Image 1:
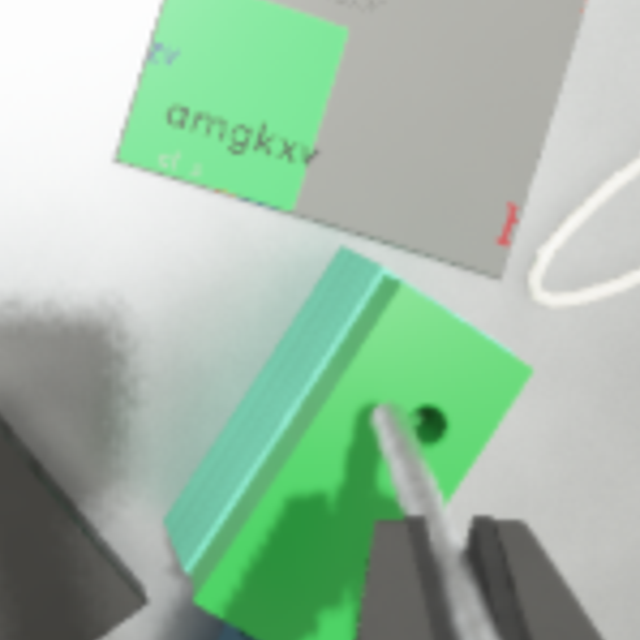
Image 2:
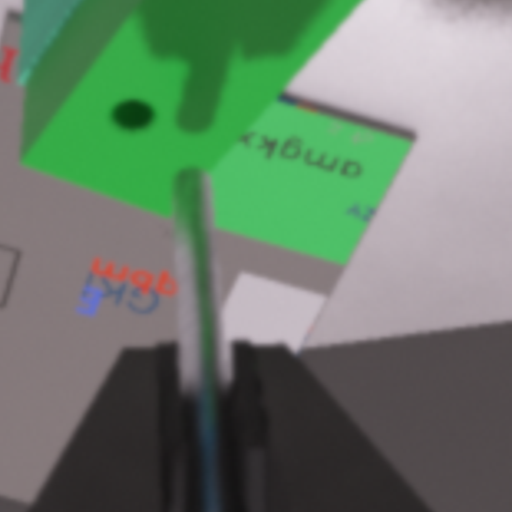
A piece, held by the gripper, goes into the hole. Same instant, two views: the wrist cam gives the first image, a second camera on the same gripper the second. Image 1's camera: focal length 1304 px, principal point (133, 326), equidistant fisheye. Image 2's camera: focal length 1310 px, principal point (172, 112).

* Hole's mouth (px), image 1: (427, 426)
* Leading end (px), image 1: (389, 419)
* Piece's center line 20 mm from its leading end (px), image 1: (416, 489)
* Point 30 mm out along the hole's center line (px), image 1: (478, 476)
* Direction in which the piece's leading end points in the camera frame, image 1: [0.03, -0.33, 0.94]
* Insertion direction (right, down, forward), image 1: [0.03, -0.11, 0.99]
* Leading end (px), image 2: (191, 183)
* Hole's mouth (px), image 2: (133, 117)
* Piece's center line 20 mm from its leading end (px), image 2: (198, 291)
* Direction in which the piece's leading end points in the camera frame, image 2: [-0.03, -0.53, 0.85]
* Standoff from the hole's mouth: 8.9 mm
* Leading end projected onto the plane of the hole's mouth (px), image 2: (188, 130)
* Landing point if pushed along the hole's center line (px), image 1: (378, 407)

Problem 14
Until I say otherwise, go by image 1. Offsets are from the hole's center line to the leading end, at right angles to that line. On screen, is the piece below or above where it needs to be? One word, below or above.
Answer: above

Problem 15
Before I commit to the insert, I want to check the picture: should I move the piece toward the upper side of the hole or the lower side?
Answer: Move it toward the lower side in the picture.

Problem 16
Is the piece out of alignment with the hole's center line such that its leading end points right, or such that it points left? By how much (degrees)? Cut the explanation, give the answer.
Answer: 0°

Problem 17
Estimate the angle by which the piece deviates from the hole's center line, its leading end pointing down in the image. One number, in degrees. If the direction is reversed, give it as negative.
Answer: -13

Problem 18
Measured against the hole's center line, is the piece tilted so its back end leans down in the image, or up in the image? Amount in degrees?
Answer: 13° down
